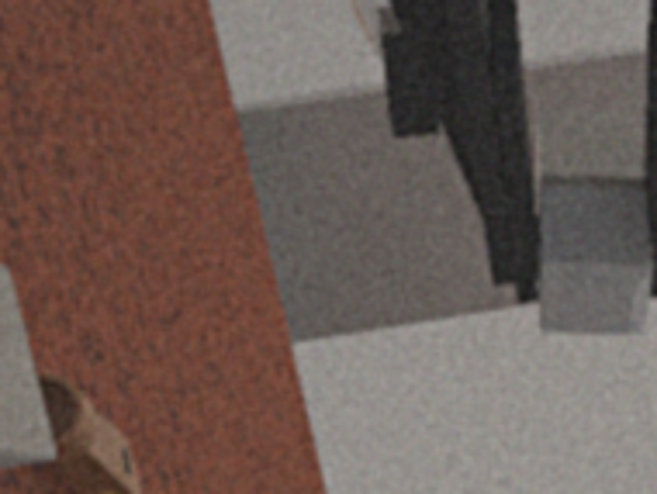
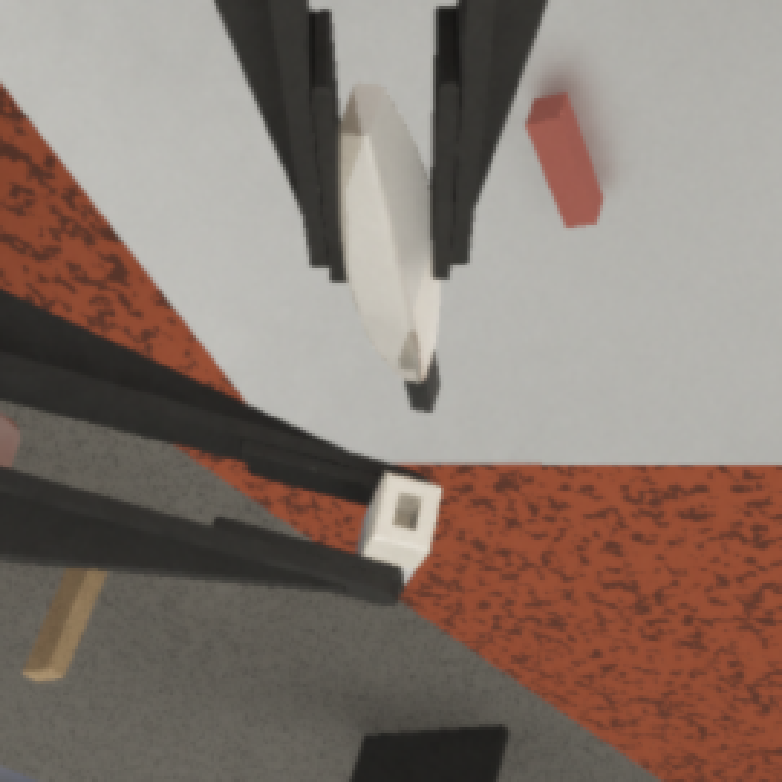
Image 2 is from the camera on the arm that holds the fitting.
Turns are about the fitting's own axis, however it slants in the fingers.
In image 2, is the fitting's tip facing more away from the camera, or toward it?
away
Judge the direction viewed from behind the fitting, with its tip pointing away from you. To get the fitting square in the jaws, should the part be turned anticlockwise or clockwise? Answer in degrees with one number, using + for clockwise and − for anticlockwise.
-17
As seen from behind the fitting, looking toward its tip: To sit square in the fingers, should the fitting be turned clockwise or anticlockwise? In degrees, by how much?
anticlockwise, 17°
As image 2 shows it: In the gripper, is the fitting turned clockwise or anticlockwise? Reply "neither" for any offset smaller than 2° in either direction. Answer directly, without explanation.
clockwise
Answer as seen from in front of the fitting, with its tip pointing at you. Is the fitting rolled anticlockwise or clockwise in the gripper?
anticlockwise
